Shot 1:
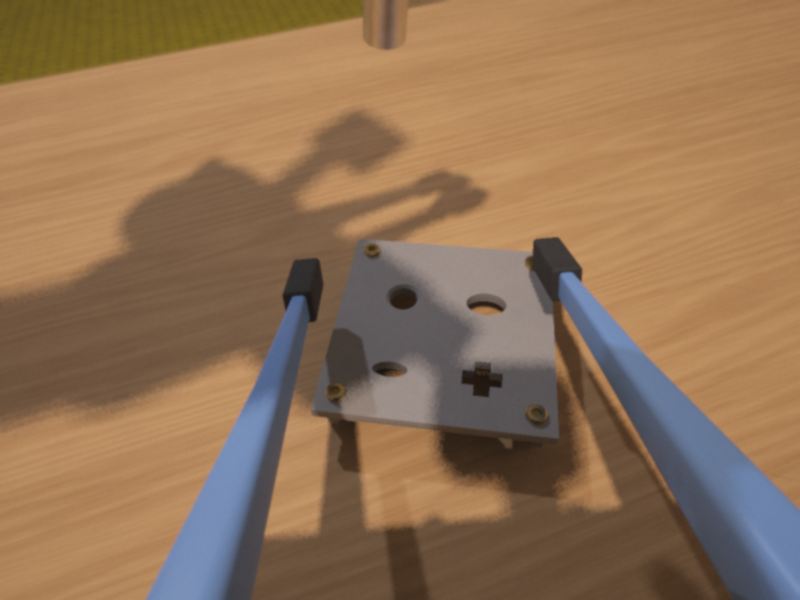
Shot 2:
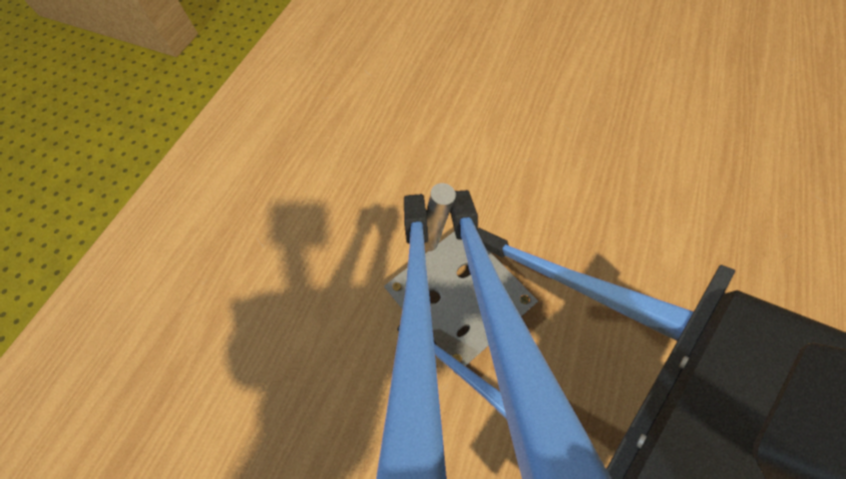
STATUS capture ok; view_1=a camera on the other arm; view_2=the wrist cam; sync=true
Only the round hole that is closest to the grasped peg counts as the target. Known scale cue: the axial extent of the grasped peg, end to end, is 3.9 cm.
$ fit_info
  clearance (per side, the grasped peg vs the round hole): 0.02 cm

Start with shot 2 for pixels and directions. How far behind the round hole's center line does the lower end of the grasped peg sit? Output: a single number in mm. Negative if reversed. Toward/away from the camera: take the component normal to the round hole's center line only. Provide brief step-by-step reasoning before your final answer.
Shot 2: tip at (428, 242), round hole at (433, 296)
Shot 1: tip at (384, 37), round hole at (403, 297)
Let g be the gap along the axis, d the offset away from shot 2's camera, and s the offset to the right in shot 2
s ≈ -1.5 mm
In shot 2 it looks 22.0 mm out along the axis: 0.29 g + 0.96 d + 0.01 s = 22.0
In shot 1 it looks 50.2 mm out along the axis: 0.65 g + 0.5 d - 0.57 s = 50.2
Solving: g = 75.9 mm, d = 0.0 mm
=> 0.0
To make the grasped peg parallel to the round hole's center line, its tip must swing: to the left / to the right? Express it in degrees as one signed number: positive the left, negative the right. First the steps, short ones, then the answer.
Tip at (428, 242)
30 mm back along its center line: (439, 206)
If it were straight, that would be at (426, 206)
The difference has a component of 12.5 px to the right
At about 2.88 px/mm, that's 12.5 / 2.88 = 4.3 mm
Its upper end leans asin(4.3 / 30) = 8° that way, so its tip points to the left
=> -8
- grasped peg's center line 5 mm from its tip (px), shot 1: (385, 11)
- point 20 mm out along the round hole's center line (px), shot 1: (400, 249)
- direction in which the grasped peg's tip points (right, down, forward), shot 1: [-0.06, 0.56, 0.83]
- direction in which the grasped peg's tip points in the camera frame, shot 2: [-0.10, 0.44, 0.89]
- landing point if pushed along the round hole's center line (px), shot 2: (430, 296)
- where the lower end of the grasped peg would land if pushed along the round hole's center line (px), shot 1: (399, 294)
